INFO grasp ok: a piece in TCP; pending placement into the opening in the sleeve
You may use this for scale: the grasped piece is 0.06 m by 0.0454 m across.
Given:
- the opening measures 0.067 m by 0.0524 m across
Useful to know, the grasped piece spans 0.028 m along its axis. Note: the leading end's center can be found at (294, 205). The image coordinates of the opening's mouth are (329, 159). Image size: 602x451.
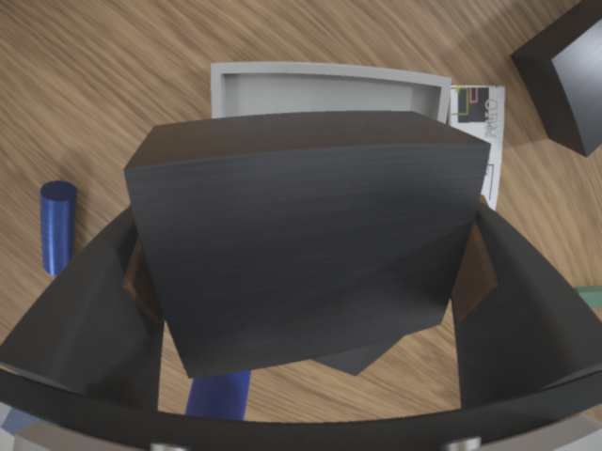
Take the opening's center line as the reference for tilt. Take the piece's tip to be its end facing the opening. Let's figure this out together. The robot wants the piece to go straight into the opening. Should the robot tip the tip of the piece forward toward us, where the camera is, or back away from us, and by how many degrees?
Back away from us, 3 degrees.

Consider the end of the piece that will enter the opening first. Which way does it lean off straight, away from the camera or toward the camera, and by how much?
Toward the camera, 3°

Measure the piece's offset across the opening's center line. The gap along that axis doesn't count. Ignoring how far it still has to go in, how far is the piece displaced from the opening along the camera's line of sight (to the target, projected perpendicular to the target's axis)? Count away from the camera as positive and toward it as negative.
+2.5 mm

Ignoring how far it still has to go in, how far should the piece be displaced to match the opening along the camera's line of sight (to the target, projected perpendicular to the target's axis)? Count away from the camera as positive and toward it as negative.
-2.5 mm

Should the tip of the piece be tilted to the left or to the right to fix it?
The tip should be tilted to the right.

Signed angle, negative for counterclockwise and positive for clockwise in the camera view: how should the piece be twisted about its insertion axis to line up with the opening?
2°

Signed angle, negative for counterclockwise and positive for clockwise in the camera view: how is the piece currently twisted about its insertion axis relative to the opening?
-2°
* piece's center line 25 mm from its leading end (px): (327, 265)
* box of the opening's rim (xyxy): [220, 73, 441, 234]
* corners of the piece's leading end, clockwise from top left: (154, 125), (412, 110), (391, 261), (187, 294)
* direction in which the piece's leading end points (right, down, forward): [-0.26, -0.48, 0.84]
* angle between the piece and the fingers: 25 degrees
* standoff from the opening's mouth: 26.6 mm
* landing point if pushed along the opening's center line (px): (296, 169)
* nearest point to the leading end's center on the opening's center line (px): (338, 192)
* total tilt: 15 degrees
